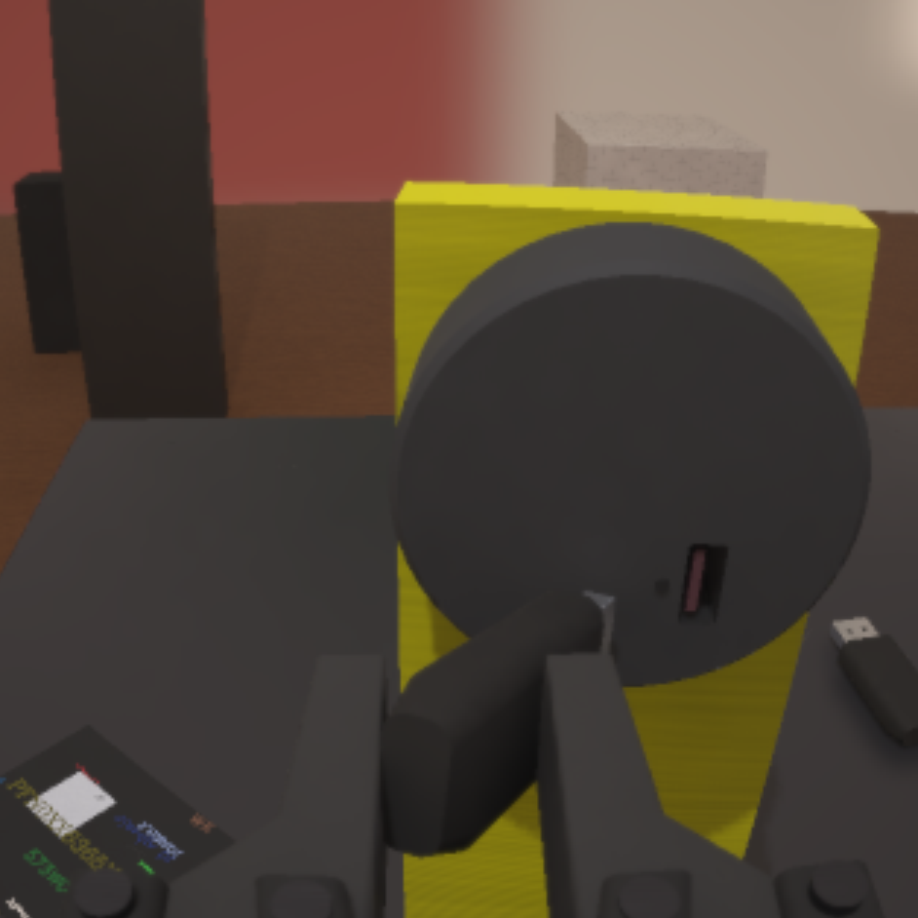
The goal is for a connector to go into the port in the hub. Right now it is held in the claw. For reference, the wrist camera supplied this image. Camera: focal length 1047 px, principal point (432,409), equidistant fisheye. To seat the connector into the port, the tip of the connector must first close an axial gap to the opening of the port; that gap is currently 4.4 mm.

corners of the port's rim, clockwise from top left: (689,543), (729,545), (715,625), (677,624)
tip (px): (594,637)
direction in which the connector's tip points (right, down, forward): [0.45, -0.06, 0.89]
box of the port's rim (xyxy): [677, 543, 729, 625]
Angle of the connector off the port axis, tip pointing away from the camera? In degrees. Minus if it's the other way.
24.0
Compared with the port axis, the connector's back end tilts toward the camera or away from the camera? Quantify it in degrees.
toward, 24.0°
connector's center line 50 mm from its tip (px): (417,782)
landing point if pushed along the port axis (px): (593,617)
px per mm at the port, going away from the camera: 6.2
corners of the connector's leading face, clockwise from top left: (584,590), (617,597), (604,684), (572,676)
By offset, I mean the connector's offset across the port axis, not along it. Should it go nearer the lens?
Yes
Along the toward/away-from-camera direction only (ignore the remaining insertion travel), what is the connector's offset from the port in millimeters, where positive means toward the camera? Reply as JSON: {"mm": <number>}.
{"mm": -2.8}
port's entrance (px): (702,585)
